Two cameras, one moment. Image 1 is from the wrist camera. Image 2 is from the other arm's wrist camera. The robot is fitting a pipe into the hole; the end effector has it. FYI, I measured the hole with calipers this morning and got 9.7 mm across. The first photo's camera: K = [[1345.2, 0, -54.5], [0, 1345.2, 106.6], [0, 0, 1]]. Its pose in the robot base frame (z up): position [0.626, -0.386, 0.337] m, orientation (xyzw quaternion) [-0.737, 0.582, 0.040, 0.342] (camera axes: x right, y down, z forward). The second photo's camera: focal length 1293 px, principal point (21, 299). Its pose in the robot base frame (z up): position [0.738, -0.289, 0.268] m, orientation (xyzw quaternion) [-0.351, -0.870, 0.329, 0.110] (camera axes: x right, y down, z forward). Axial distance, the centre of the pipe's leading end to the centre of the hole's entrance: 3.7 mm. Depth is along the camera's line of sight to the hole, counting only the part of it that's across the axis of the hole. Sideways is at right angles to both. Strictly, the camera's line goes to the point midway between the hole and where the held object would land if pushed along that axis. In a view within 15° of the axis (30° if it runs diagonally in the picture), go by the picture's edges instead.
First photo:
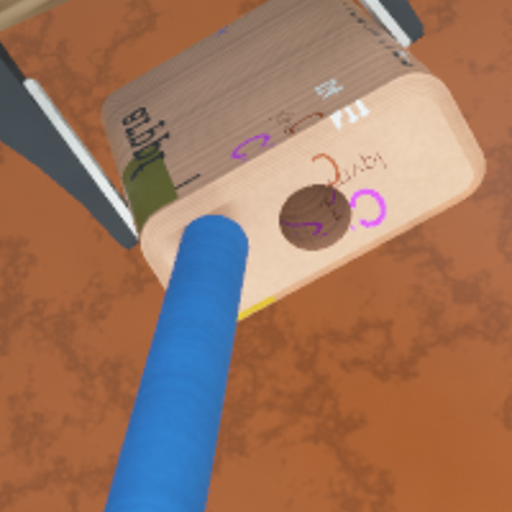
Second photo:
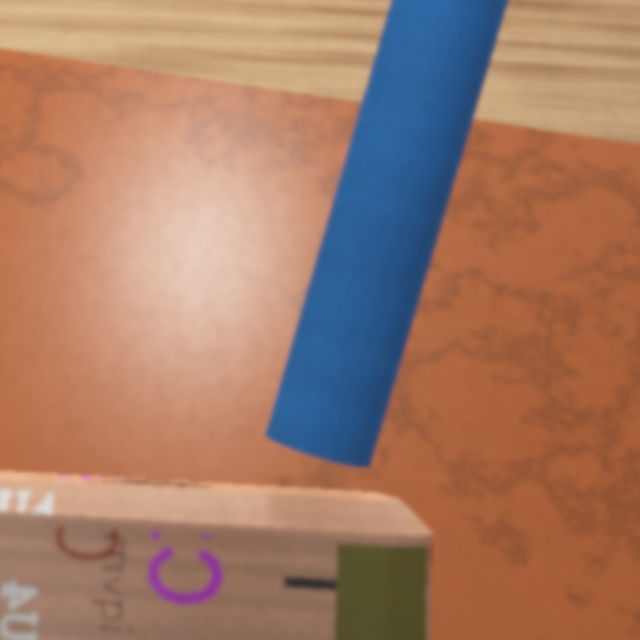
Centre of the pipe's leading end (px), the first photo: (214, 245)
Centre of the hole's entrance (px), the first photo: (315, 217)
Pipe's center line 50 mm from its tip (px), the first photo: (167, 455)
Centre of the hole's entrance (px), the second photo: (157, 483)
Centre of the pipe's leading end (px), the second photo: (316, 450)
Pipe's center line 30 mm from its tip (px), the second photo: (419, 100)
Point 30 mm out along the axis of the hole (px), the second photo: (171, 149)
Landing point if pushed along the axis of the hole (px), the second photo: (315, 495)
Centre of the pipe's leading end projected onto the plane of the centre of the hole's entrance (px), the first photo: (209, 233)
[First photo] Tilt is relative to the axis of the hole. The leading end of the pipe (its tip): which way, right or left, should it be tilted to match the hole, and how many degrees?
Left, 14°
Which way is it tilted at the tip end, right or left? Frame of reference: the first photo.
right
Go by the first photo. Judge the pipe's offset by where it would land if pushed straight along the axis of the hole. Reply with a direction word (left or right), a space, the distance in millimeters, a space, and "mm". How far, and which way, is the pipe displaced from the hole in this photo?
left 13.4 mm
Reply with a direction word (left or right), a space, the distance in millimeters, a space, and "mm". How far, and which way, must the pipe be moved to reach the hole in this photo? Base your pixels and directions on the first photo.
right 13.4 mm
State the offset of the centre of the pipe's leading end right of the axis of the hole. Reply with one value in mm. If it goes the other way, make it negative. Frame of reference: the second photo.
13.4
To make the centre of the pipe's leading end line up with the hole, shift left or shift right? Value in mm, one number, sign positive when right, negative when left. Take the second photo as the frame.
-13.4
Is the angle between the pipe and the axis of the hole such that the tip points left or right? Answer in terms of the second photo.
Left
